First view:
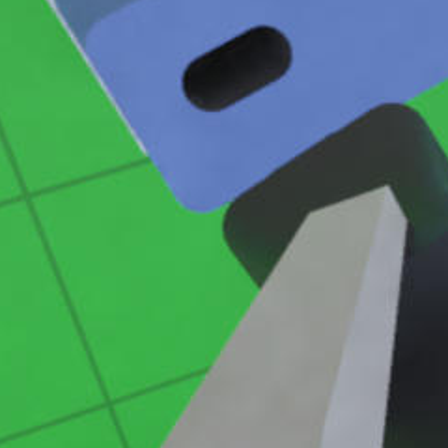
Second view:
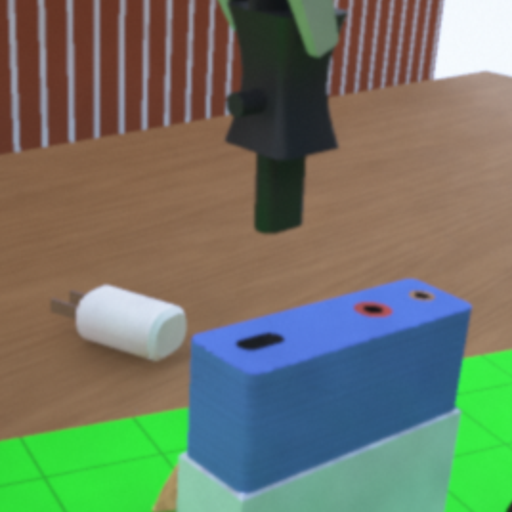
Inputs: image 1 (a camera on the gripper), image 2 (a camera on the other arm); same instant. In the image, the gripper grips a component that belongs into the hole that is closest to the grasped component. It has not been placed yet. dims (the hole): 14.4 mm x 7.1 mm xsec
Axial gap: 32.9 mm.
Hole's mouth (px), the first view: (237, 69)
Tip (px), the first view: (318, 176)
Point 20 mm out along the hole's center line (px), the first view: (275, 107)
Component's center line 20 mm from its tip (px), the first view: (364, 238)
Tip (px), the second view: (278, 226)
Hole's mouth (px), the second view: (260, 341)
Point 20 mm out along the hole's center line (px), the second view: (265, 269)
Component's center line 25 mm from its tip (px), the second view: (282, 124)
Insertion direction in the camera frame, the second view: [-0.11, 0.89, 0.43]
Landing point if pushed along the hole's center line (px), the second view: (269, 348)
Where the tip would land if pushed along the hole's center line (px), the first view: (250, 104)

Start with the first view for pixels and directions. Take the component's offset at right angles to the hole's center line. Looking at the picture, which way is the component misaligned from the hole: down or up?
Down

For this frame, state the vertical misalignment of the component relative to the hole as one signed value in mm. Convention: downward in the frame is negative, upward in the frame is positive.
-4 mm

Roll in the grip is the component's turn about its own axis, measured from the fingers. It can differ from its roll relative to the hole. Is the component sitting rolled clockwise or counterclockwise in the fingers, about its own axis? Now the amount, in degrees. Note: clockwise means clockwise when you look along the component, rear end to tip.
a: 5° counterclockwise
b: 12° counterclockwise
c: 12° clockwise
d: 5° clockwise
a

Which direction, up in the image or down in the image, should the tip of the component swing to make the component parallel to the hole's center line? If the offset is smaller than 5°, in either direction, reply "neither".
neither

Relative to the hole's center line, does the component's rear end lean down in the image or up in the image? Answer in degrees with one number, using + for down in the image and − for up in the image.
1

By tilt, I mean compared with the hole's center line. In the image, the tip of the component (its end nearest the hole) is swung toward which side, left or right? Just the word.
right

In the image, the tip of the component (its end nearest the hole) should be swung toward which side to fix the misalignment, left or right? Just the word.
left

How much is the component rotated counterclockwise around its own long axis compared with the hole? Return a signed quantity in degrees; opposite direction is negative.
5

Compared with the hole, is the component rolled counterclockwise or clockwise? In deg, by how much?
Counterclockwise, 5°

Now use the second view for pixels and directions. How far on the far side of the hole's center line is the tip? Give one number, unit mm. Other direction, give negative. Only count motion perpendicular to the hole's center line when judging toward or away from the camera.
-4

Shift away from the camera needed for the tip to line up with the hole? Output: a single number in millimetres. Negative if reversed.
4
